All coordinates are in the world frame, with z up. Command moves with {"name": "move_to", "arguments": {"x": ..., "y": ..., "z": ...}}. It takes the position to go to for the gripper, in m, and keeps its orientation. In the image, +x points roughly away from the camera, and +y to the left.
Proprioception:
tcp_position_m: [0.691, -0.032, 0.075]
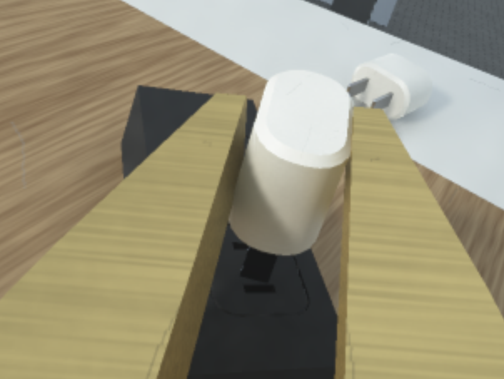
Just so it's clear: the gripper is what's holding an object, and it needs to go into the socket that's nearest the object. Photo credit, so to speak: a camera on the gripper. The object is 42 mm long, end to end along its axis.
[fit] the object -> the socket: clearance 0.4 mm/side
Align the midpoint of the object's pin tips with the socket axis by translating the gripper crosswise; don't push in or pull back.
{"name": "move_to", "arguments": {"x": 0.690, "y": -0.032, "z": 0.075}}
